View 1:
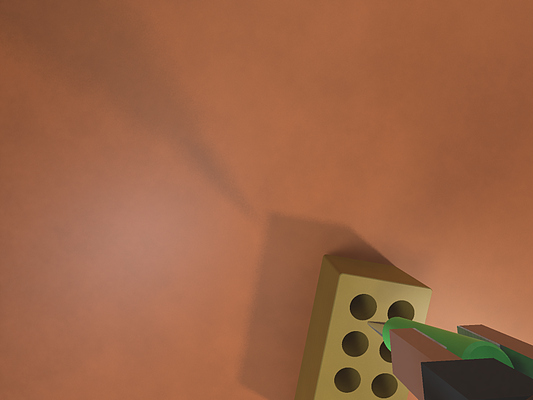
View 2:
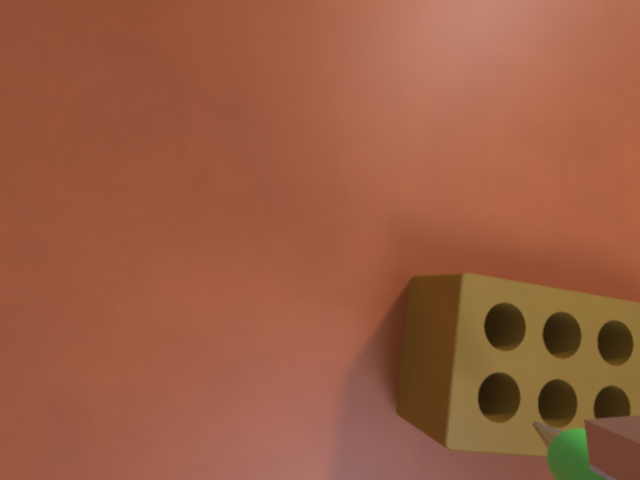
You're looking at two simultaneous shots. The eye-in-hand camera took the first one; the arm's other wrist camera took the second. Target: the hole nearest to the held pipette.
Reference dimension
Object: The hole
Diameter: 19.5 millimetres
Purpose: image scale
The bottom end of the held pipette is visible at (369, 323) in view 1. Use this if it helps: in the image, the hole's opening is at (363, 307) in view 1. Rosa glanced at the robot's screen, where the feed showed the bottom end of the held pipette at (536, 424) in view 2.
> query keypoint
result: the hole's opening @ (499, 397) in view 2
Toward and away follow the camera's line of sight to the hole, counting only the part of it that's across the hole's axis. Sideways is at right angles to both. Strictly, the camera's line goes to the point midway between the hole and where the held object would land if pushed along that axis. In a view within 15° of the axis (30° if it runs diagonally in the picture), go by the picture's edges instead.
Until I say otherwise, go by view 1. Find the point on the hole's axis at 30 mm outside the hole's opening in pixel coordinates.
(384, 333)

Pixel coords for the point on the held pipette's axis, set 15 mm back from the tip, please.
(380, 328)

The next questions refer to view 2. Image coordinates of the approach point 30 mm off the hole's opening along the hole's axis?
(557, 419)

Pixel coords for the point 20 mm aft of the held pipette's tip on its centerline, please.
(559, 444)

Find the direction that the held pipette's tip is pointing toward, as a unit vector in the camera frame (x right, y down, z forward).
[0.12, 0.12, 0.99]

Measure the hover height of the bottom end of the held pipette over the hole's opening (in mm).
19.6

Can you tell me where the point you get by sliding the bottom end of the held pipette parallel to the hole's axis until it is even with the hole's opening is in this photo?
(500, 409)

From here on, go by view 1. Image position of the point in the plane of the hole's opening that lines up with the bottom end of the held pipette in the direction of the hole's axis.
(356, 307)

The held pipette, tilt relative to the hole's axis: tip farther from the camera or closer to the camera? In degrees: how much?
16° farther

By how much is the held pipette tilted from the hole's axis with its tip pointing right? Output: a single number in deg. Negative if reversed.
-14

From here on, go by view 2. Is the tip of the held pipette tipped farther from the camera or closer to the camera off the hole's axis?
Farther

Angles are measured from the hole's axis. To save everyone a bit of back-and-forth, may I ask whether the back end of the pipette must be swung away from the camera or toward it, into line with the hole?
Away
